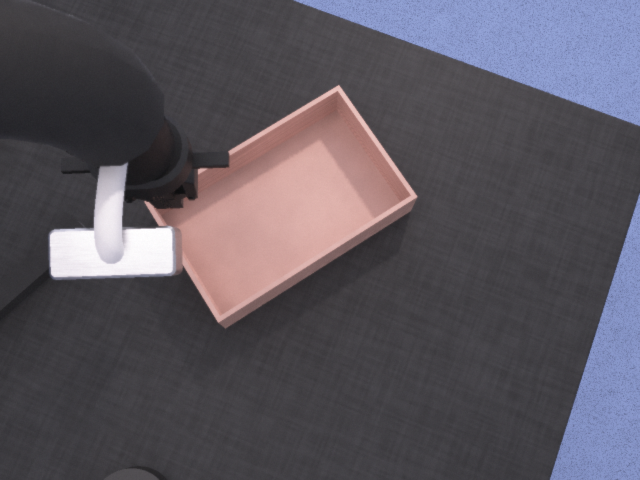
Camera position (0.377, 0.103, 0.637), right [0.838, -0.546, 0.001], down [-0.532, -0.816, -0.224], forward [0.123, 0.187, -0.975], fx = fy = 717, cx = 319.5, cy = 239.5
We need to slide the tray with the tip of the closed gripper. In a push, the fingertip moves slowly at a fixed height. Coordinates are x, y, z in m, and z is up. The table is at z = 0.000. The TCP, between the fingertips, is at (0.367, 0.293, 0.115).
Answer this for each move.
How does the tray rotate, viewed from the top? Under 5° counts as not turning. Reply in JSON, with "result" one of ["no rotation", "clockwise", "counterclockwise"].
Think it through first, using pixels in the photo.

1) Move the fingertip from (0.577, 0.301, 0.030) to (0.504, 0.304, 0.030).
Center of mass: (282, 208)
Path: (384, 95) to (315, 133)
Looking along the push, its line passes 0.043 m right of the center of mass.
Pushing on the right turns it counterclockwise.
Answer: {"result": "counterclockwise"}
